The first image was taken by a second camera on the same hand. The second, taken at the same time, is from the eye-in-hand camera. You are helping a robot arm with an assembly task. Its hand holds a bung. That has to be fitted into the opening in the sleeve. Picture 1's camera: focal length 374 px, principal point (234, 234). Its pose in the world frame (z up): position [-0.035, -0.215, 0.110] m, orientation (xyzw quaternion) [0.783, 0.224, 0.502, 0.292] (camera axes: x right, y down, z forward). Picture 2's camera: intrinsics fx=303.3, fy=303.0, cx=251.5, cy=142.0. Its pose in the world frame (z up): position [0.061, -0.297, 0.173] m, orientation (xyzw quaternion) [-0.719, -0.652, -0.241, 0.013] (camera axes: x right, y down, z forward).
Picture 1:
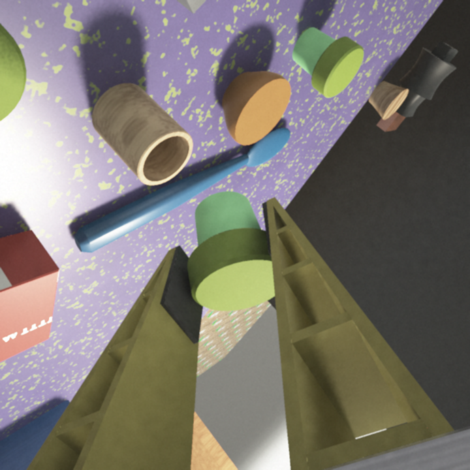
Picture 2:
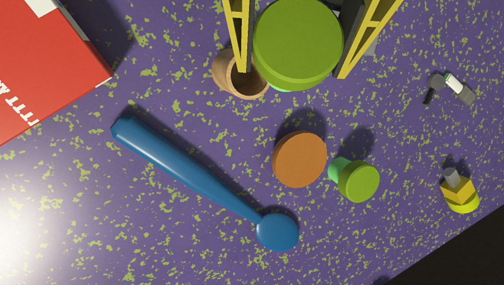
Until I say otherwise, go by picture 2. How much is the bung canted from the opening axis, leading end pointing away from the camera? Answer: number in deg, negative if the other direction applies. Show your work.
Leading end at (285, 69)
20 mm back along its center line: (294, 48)
If it were straight, that would be at (313, 74)
The difference has a component of 20.1 px closer to the camera
At about 2.59 px/mm, that's 20.1 / 2.59 = 7.8 mm
Its rear end leans asin(7.8 / 20) = 23° that way, so its leading end points farther from the camera
So: 23
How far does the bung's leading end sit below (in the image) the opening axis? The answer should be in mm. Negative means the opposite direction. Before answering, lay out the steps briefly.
Leading end at (285, 69), opening at (250, 75)
Gap along the axis ≈ 32.7 mm
Pushed straight in, it lands at (255, 63)
Its miss has a component of 12.1 px up in the image
Scale that way ≈ 2.08 px/mm
Offset = 12.1 / 2.08 = 5.8 mm
So: -5.8
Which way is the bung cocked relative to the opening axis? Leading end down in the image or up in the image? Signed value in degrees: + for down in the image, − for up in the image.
19
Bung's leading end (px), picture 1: (222, 211)
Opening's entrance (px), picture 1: (166, 159)
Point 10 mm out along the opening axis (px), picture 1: (183, 176)
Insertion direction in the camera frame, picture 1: [-0.65, -0.68, 0.32]
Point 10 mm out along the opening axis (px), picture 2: (258, 77)
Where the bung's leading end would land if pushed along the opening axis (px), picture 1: (162, 150)
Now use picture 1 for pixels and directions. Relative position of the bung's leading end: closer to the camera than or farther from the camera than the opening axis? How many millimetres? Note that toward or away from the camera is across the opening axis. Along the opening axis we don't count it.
5.8 mm closer
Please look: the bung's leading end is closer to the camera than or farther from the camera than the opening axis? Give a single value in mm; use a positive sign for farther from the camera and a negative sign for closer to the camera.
-5.8
